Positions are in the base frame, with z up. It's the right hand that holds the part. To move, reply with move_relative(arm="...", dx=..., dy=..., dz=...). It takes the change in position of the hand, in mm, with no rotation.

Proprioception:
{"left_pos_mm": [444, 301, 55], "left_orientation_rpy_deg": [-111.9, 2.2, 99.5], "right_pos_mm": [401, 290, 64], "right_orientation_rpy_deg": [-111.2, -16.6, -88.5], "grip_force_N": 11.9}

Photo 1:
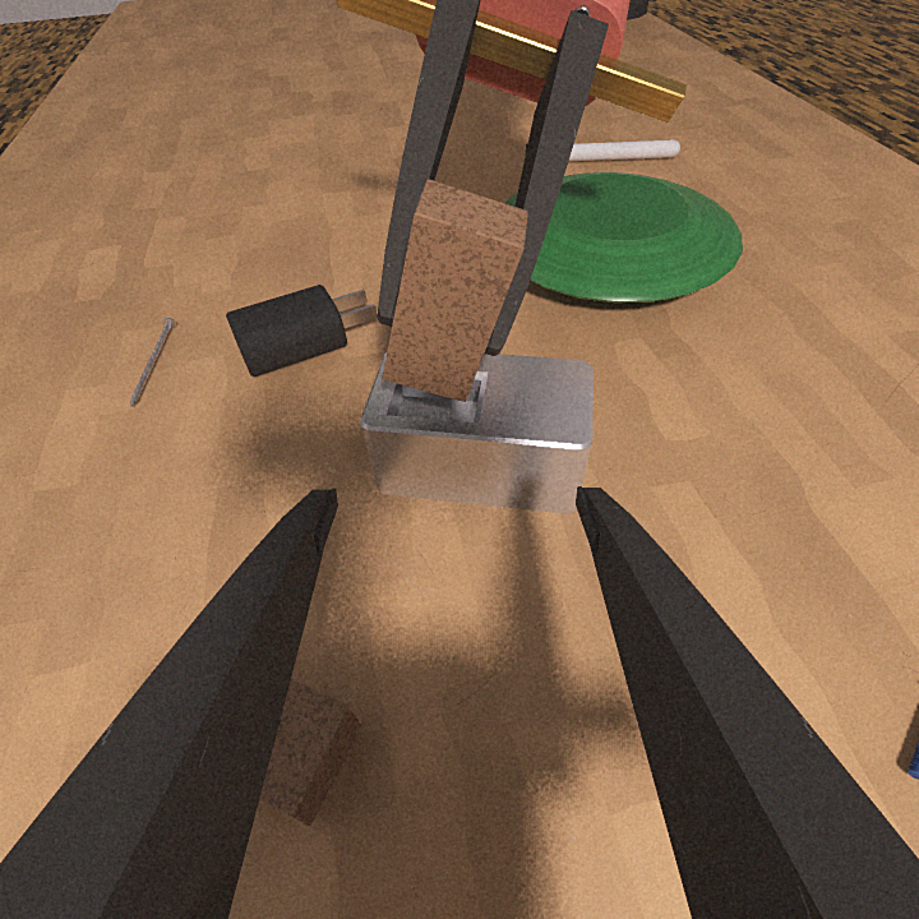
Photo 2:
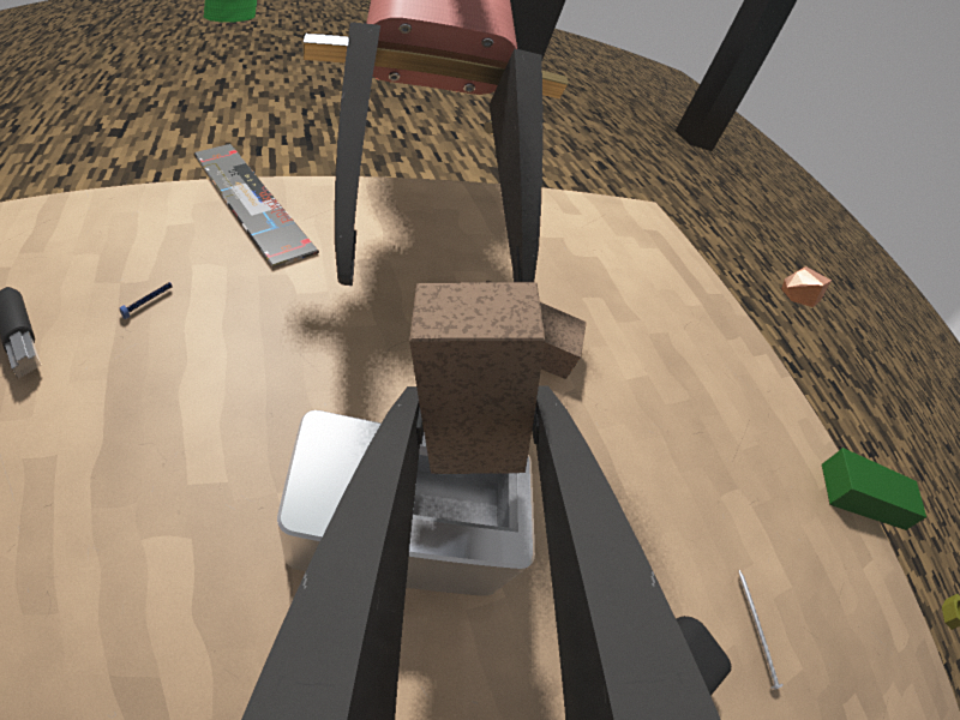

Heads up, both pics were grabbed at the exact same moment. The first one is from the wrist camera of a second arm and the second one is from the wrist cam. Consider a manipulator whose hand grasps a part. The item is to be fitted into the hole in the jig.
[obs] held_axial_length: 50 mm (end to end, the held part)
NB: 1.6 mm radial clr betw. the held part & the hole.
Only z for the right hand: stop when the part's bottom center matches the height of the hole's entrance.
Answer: move_relative(arm="right", dx=0, dy=0, dz=-13)
